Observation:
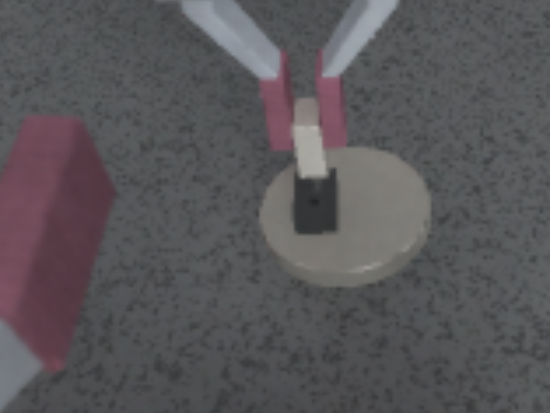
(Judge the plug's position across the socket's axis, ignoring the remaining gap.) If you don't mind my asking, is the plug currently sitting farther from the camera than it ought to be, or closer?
closer

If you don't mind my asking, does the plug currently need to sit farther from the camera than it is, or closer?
farther
